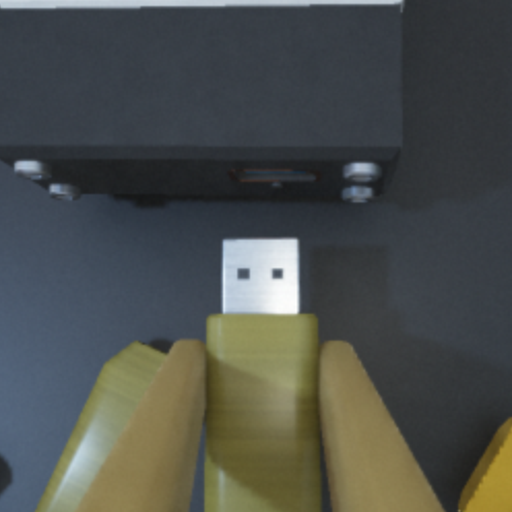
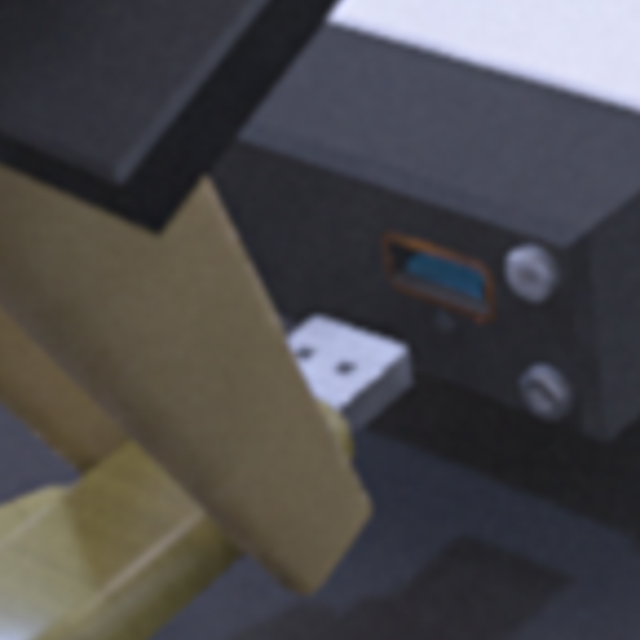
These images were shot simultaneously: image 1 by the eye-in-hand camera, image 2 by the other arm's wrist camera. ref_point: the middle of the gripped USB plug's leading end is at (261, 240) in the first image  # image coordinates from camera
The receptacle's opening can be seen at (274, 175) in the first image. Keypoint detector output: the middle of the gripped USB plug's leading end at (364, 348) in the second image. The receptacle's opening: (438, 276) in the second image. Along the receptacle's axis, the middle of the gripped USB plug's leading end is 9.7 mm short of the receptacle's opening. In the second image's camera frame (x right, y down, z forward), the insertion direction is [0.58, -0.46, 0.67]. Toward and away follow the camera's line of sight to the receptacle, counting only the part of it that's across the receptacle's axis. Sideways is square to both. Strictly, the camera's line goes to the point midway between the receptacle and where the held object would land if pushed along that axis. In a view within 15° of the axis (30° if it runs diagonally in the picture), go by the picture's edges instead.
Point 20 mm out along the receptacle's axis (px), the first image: (271, 302)
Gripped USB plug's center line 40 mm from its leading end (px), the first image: (262, 499)
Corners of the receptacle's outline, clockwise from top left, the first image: (232, 171), (315, 171), (315, 180), (236, 179)
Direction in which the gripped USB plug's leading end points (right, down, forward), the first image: [-0.01, -0.99, 0.16]
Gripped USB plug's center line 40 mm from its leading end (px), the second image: (80, 584)
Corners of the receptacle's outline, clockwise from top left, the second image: (387, 237), (484, 271), (489, 315), (393, 281)
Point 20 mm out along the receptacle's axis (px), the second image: (305, 374)
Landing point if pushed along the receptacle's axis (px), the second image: (426, 302)
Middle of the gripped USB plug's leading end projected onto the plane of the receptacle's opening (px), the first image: (263, 182)
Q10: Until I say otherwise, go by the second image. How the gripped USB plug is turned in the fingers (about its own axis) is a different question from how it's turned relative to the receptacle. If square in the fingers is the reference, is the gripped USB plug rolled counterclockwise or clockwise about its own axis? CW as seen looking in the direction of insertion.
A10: Counterclockwise
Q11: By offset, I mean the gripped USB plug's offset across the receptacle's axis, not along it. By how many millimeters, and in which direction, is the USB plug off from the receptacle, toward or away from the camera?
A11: 4 mm away from the camera
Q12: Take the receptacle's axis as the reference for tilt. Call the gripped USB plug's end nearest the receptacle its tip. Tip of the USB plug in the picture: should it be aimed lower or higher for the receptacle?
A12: lower
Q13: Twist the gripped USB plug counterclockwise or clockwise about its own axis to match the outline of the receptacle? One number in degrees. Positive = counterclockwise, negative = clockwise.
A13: 0
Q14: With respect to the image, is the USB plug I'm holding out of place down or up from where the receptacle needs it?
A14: down
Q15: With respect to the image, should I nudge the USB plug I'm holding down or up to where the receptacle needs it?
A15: up
